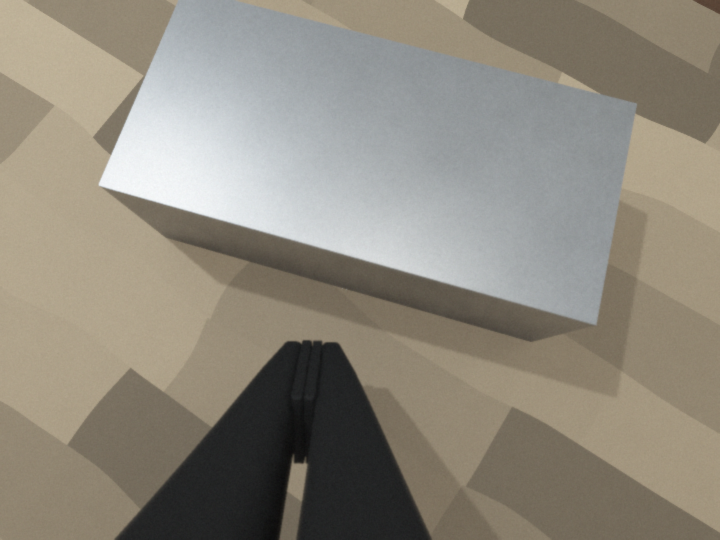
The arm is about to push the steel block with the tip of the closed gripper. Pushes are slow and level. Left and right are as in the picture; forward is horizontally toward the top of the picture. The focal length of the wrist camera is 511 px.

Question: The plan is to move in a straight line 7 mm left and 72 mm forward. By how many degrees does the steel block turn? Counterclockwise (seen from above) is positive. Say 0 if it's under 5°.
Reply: -41
